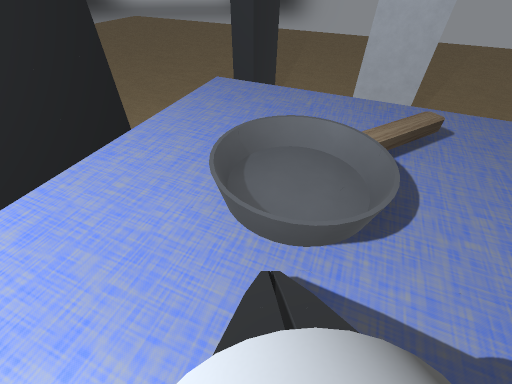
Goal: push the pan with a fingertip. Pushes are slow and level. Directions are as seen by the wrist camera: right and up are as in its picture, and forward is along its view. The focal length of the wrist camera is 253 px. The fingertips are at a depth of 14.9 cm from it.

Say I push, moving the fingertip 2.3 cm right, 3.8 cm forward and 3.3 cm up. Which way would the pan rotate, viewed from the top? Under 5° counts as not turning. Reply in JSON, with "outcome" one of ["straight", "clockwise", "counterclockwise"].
{"outcome": "straight"}
